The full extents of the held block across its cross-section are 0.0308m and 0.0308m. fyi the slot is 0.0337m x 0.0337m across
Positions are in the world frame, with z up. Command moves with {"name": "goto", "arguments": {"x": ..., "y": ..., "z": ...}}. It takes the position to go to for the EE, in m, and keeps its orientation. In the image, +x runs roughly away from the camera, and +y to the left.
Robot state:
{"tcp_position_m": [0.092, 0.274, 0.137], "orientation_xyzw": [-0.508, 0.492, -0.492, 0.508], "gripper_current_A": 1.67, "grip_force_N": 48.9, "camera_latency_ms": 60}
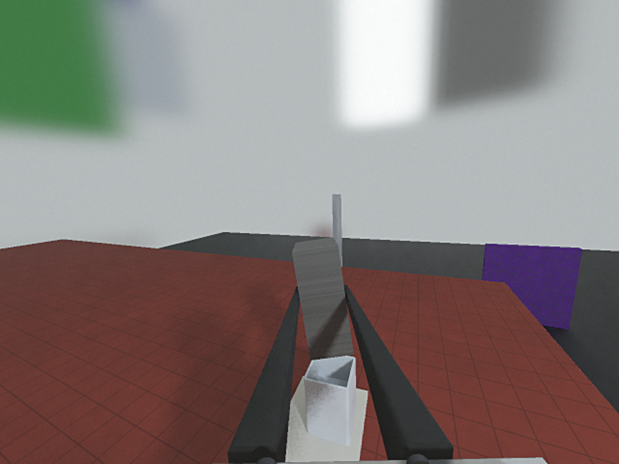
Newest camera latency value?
60 ms
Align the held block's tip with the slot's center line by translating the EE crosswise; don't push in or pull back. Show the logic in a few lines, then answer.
Now at [0.092, 0.274, 0.137]
Move by [0.017, 0.000, 0.000]
x: 0.092 + 0.017 = 0.109
y: 0.274 + 0.000 = 0.274
z: 0.137 + 0.000 = 0.137
So: {"name": "goto", "arguments": {"x": 0.109, "y": 0.274, "z": 0.137}}
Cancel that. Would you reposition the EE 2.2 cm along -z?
{"name": "goto", "arguments": {"x": 0.092, "y": 0.274, "z": 0.115}}
